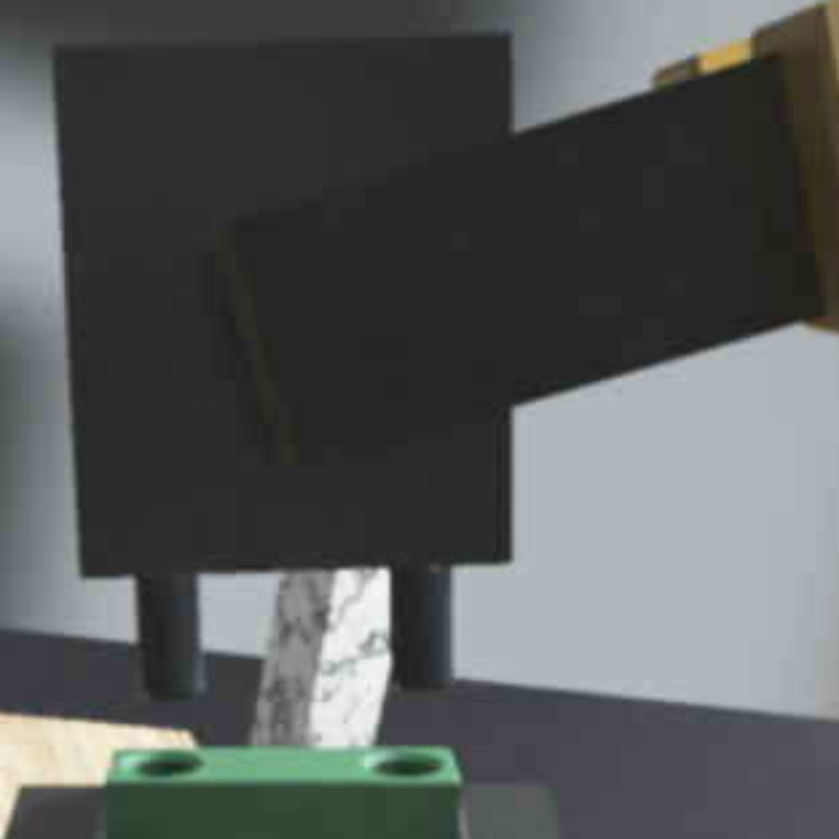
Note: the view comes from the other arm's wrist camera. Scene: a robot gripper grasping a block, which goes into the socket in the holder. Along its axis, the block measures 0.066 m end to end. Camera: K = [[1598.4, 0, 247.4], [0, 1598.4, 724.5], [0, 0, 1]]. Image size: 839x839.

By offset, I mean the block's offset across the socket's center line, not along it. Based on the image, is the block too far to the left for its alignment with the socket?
No

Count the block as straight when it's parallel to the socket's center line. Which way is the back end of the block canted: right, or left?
It's canted left.

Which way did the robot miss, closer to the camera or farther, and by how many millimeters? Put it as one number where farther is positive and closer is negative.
-5 mm

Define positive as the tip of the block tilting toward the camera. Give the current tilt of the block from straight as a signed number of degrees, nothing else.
7

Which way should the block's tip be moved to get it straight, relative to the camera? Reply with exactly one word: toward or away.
away
